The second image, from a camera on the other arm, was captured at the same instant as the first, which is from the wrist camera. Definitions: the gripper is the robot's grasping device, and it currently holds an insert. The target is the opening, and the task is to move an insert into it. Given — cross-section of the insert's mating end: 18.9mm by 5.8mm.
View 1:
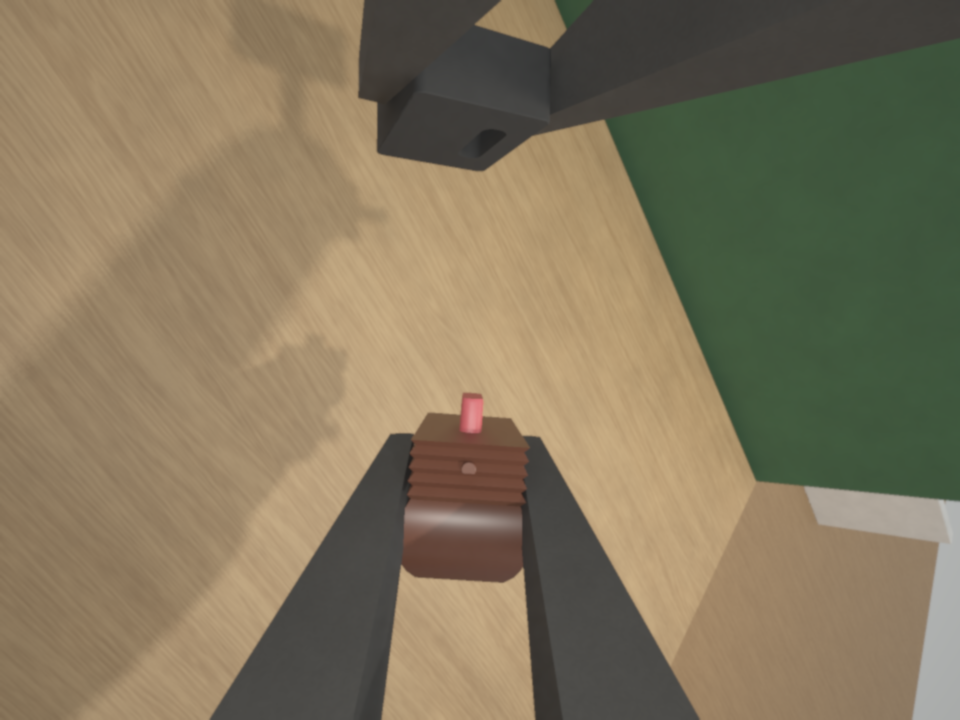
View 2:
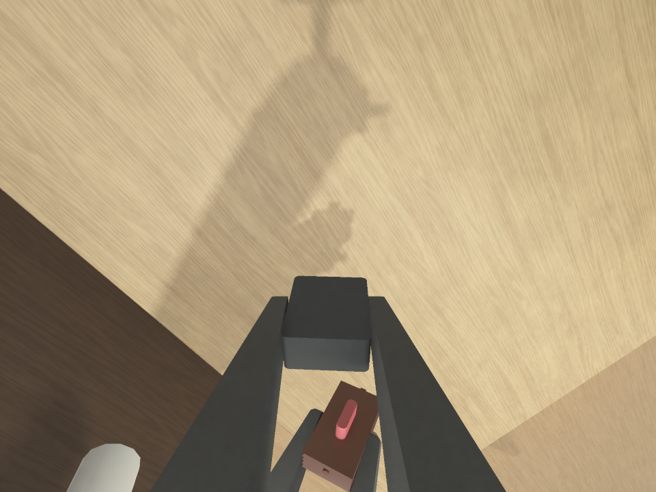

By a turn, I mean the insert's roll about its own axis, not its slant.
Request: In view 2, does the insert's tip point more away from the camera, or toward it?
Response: toward
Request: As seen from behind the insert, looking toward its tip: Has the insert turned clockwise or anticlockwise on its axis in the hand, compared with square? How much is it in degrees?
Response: 0°
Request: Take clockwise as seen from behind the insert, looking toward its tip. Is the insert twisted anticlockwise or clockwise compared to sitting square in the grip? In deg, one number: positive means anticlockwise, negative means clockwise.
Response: 0
